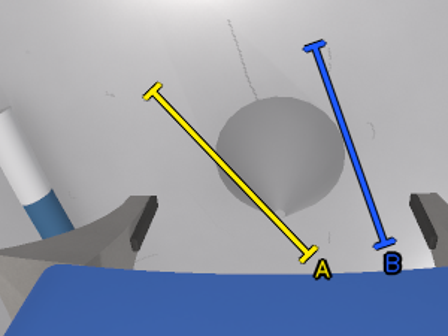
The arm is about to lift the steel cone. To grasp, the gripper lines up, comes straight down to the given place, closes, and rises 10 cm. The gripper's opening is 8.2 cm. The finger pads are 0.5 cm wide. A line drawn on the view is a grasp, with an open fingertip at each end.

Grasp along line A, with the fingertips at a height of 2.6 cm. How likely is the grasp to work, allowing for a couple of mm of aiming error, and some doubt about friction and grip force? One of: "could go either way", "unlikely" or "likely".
unlikely
